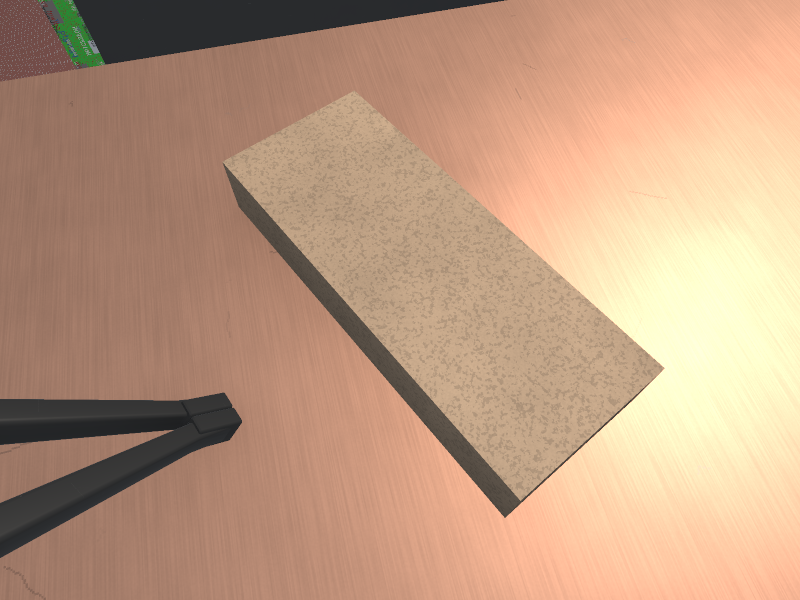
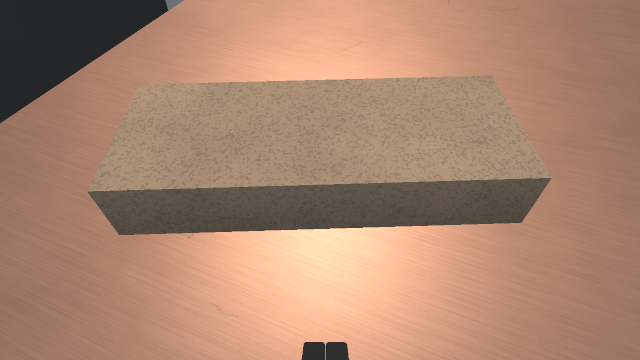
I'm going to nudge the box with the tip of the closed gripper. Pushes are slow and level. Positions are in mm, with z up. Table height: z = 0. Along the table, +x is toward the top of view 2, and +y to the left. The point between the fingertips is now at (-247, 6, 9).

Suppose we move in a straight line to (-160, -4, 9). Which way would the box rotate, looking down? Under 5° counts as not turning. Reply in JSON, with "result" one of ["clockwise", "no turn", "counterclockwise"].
{"result": "counterclockwise"}
